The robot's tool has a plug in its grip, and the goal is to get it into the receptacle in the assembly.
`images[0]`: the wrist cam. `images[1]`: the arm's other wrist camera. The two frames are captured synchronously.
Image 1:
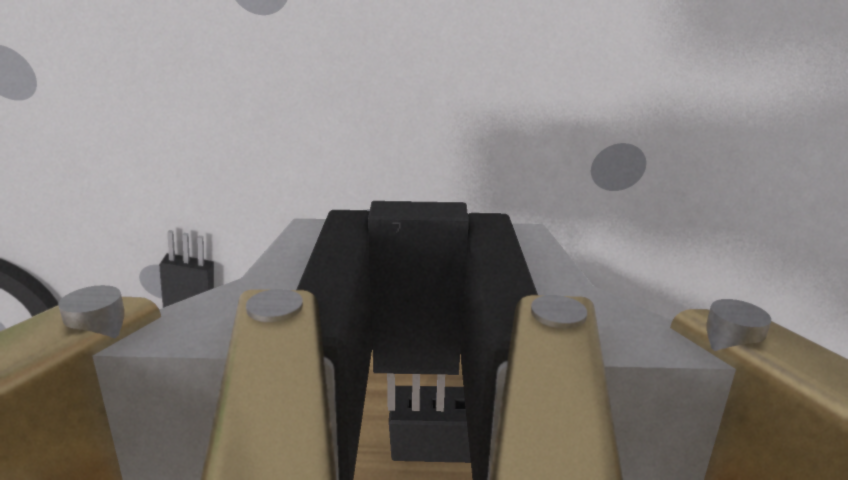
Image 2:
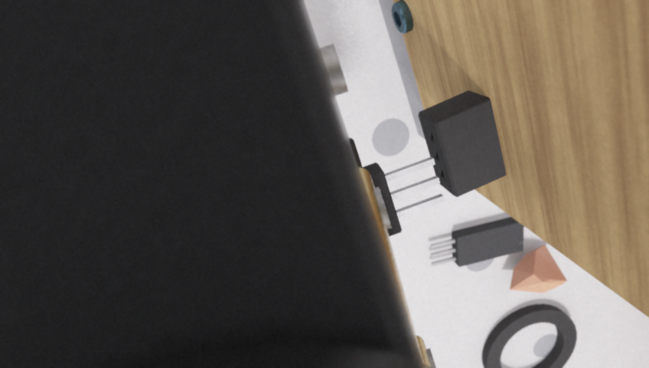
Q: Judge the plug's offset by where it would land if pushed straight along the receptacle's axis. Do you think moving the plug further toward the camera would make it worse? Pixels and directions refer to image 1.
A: Yes
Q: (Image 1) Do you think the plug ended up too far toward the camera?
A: Yes
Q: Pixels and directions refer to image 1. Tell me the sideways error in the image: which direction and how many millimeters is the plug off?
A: Left, 3.2 mm
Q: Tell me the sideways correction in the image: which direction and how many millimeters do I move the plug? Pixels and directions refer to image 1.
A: Right, 3.2 mm
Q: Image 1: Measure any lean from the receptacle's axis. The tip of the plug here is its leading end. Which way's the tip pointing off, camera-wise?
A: Toward the camera.
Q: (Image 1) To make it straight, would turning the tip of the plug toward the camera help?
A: No
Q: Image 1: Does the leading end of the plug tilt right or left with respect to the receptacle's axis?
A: left
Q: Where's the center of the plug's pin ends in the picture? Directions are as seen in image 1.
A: (415, 408)
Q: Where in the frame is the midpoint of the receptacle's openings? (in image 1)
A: (437, 403)
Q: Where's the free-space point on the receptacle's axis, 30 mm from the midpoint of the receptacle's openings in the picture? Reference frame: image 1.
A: (437, 239)
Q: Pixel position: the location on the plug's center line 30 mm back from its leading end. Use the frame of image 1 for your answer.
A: (418, 227)
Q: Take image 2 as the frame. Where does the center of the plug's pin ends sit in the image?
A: (438, 179)
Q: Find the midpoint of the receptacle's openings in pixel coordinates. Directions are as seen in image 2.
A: (436, 155)
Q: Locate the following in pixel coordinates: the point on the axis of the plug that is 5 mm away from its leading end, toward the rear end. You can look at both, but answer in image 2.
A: (409, 189)
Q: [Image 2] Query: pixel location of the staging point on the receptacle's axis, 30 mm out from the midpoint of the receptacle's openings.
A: (270, 228)
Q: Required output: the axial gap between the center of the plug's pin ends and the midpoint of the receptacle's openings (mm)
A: 1.5 mm
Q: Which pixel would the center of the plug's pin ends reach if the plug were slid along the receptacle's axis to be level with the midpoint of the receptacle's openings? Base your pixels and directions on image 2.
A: (446, 175)
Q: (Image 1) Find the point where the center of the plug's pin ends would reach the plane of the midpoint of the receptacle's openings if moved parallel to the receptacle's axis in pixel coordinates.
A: (415, 414)
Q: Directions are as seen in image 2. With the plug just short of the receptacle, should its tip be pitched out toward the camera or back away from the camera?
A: Back away from the camera
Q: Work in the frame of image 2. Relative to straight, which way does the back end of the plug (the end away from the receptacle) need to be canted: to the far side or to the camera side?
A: Camera side
